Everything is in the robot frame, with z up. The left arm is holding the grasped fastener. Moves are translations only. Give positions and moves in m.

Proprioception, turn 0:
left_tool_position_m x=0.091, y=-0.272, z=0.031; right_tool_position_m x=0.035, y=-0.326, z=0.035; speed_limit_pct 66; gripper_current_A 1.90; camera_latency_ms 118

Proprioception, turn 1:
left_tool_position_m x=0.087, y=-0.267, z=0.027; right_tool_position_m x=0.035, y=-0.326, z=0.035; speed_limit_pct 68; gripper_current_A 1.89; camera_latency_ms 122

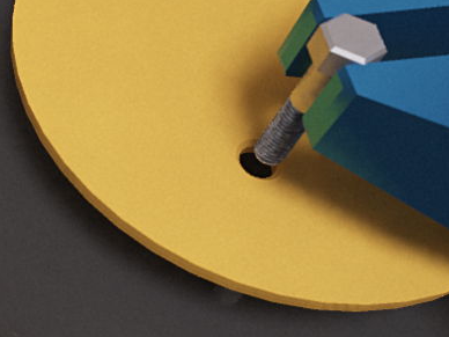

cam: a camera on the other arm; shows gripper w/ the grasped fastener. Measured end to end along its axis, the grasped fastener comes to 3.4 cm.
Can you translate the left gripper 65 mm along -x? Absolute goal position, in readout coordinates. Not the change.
x=0.022, y=-0.267, z=0.027
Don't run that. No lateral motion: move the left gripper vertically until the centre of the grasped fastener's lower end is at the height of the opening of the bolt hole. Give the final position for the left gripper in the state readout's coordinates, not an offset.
x=0.087, y=-0.267, z=0.025
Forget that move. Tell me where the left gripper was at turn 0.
x=0.091, y=-0.272, z=0.031
